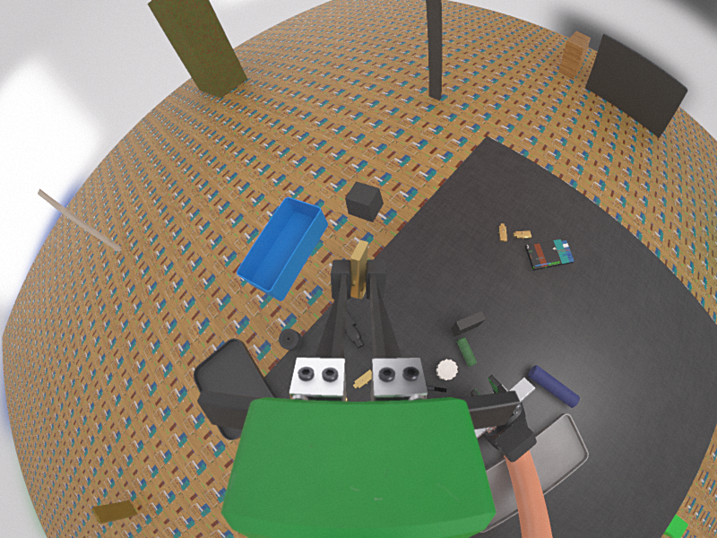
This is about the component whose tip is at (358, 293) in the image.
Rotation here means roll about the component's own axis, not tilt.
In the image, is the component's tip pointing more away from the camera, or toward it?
away
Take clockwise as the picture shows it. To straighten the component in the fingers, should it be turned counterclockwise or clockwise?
counterclockwise
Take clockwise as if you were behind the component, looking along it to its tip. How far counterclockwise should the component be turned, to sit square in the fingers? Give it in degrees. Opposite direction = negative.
20
